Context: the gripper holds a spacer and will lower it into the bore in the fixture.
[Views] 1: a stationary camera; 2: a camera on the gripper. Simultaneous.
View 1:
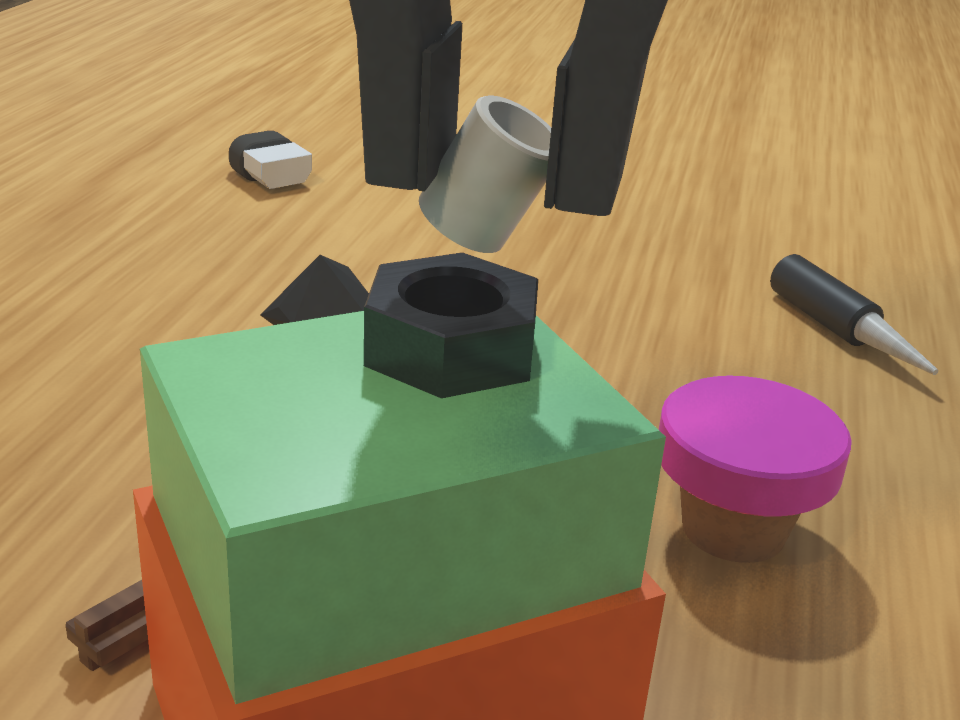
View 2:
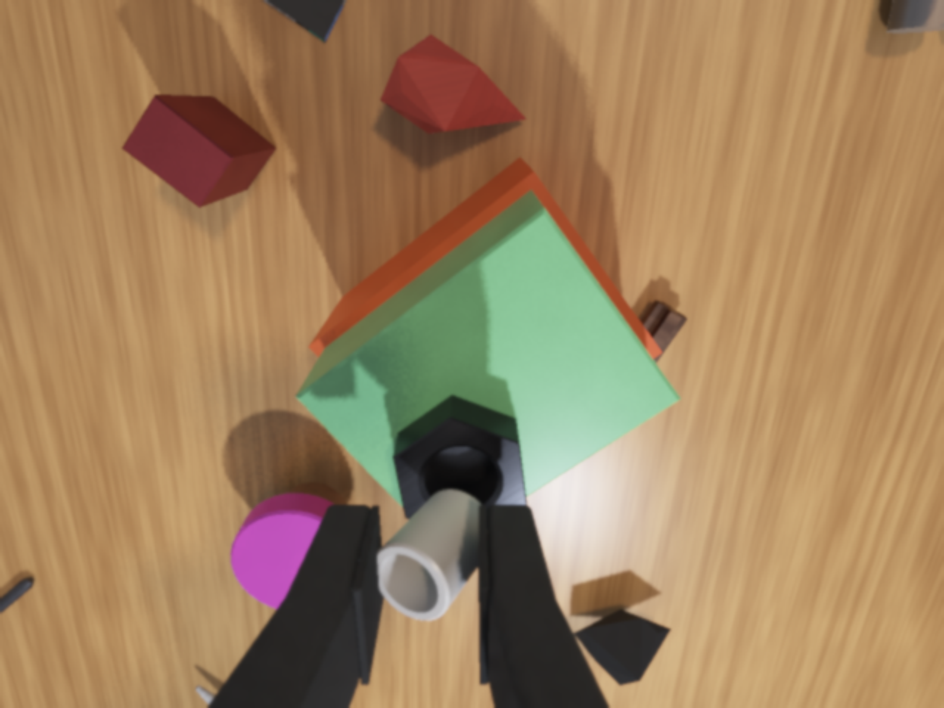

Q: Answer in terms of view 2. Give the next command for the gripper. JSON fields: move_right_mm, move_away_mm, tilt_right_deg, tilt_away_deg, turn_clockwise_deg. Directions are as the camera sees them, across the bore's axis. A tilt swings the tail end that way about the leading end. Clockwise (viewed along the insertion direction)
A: {"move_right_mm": 0.0, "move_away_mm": -2.7, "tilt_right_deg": 27, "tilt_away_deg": 0, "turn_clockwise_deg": 0}
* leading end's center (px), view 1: (461, 220)
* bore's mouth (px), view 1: (454, 290)
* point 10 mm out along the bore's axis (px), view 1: (457, 239)
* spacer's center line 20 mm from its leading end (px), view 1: (519, 129)
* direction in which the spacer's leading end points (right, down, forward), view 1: [-0.49, 0.70, 0.52]
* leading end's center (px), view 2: (459, 524)
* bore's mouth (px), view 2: (461, 482)
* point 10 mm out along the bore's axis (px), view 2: (460, 507)
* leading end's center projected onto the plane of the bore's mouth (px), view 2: (460, 492)
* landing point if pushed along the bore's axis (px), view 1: (458, 284)
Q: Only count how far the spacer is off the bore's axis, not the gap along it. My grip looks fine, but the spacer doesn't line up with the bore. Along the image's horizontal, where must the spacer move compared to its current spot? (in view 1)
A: To the left of it.
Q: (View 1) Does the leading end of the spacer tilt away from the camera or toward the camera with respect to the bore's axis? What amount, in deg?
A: away, 6.7°
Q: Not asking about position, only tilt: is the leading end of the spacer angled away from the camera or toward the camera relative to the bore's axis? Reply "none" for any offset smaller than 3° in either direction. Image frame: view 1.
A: away
